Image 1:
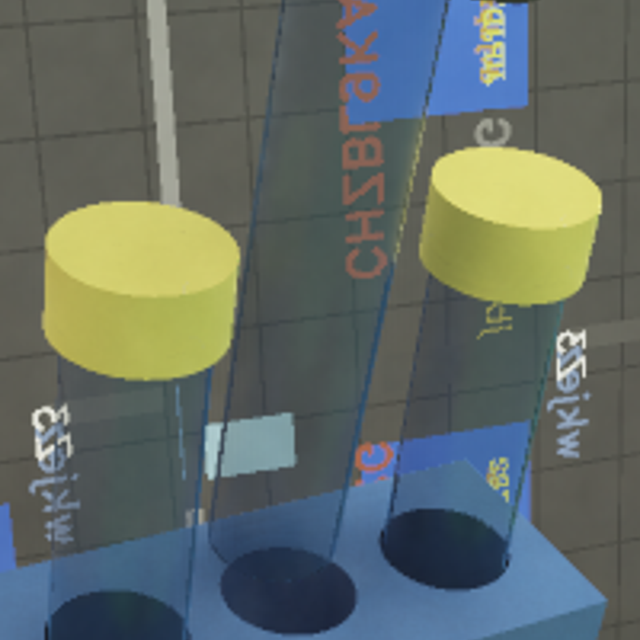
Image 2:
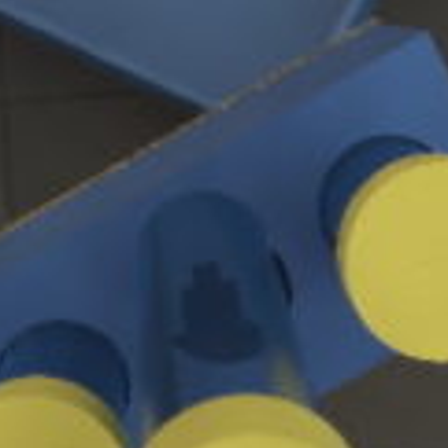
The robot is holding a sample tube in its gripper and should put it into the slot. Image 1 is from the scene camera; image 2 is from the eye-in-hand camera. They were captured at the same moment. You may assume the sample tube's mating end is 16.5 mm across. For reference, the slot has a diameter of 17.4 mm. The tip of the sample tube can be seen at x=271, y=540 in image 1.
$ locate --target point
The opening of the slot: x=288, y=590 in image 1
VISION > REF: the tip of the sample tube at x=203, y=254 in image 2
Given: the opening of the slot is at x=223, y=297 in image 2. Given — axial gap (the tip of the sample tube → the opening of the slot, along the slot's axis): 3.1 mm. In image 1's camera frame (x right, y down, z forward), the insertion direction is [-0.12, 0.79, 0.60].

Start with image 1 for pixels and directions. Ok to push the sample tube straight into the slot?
No. Swing the sample tube's tail end 6.5° away from the camera, pivoting on its tip. Shift the sample tube 3.0 mm right and 5.6 mm toward the camera. Then slide it straight in.
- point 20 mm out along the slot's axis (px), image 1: x=306, y=460
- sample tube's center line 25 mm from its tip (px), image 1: x=297, y=389
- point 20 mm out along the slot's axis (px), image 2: x=227, y=323
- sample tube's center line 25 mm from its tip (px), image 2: x=212, y=309
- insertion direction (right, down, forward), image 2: [-0.05, -0.28, 0.96]
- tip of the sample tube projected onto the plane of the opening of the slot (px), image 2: x=202, y=251
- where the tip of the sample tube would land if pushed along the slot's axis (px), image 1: x=269, y=559
